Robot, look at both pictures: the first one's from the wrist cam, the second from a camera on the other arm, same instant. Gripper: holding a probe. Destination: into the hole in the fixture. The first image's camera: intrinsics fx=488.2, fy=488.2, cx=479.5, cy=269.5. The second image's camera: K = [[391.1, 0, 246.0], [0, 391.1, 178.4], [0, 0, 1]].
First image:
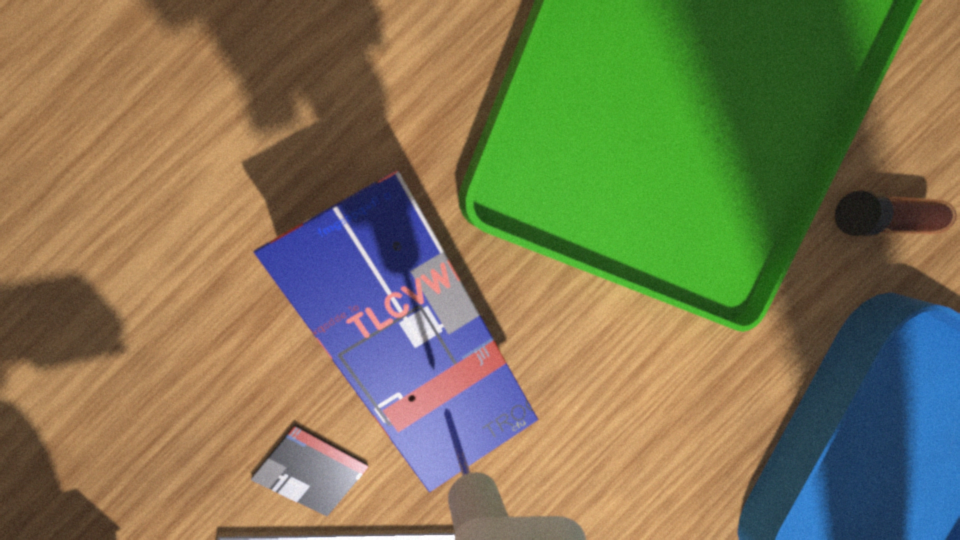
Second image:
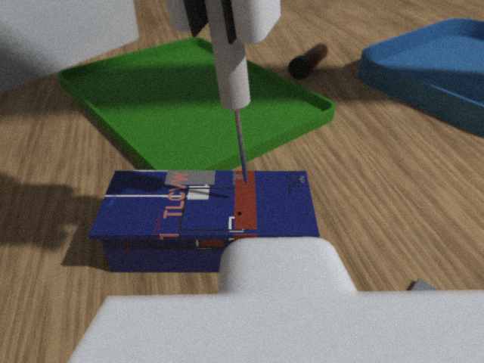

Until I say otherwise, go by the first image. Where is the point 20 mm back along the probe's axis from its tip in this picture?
(456, 443)

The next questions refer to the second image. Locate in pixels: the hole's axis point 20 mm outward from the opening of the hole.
(239, 177)

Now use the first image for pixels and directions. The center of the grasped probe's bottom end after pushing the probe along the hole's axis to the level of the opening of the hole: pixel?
(438, 392)

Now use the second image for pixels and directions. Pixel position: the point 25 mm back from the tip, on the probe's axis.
(240, 137)

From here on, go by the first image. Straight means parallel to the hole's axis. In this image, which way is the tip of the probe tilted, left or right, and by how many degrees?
Right, 3 degrees

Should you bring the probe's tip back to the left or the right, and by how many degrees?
The left, 3°

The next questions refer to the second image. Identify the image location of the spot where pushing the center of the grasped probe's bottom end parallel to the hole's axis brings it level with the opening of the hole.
(246, 201)

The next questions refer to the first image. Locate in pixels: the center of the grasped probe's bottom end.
(445, 408)

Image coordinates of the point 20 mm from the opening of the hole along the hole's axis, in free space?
(423, 434)

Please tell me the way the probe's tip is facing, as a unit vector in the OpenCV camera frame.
[-0.21, -0.17, 0.96]

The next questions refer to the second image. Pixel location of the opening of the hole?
(238, 213)

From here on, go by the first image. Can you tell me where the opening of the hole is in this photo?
(411, 398)

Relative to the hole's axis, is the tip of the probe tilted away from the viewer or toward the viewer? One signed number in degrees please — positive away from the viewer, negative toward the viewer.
6

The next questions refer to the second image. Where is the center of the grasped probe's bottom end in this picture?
(246, 184)

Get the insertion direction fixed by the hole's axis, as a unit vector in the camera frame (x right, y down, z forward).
[-0.01, 0.78, 0.63]

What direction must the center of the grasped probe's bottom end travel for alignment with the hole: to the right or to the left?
Left

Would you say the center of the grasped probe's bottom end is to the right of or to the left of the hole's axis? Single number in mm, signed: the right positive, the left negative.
3.1
